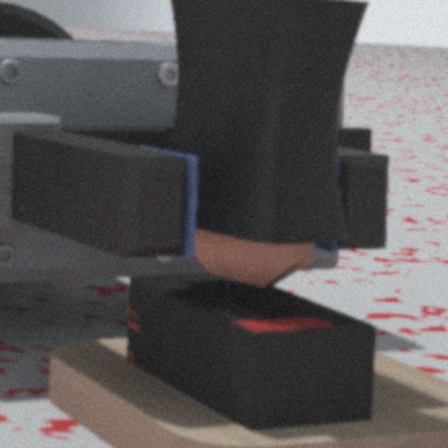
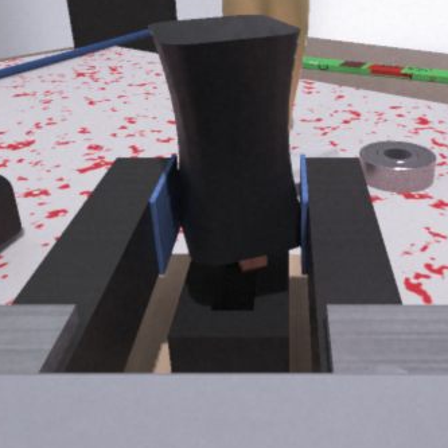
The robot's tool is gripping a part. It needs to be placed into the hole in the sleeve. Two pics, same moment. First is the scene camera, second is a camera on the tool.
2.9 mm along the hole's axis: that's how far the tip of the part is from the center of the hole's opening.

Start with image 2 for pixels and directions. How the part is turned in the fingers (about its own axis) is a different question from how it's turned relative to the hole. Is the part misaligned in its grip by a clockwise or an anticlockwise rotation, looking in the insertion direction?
Anticlockwise
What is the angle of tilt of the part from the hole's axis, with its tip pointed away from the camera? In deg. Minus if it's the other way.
0
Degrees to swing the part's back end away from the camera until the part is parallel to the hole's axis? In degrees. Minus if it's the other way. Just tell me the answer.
0
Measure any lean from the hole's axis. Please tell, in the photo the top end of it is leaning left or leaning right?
left
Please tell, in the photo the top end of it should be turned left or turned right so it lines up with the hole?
right
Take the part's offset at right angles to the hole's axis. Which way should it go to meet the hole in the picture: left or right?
Left
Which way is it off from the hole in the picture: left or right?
Right
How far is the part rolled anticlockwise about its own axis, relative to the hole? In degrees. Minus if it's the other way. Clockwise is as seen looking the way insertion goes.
18
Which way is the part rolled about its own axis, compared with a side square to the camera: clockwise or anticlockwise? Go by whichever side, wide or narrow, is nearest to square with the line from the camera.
anticlockwise
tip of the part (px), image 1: [240, 279]
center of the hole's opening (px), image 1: [246, 298]
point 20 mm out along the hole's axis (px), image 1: [252, 173]
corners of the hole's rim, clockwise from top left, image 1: [182, 281], [224, 280], [315, 317], [269, 319]
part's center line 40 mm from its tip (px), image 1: [263, 29]
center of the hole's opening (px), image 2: [238, 267]
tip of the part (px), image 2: [241, 256]
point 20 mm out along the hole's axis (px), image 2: [234, 179]
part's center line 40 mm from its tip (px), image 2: [222, 61]
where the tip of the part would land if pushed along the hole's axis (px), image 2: [242, 268]
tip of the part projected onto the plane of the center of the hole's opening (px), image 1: [239, 298]
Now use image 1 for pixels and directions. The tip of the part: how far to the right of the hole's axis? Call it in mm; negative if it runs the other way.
-1
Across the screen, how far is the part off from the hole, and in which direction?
1 mm to the left
